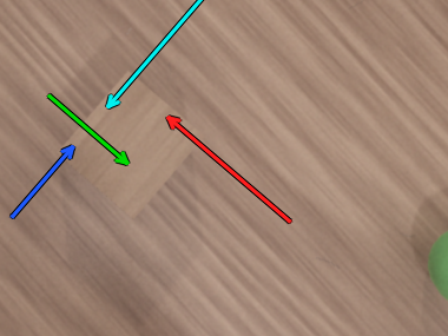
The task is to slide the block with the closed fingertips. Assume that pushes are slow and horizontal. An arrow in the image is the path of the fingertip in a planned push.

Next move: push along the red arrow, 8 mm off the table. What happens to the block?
It slides, and turns counterclockwise by about 30° (seen from above).
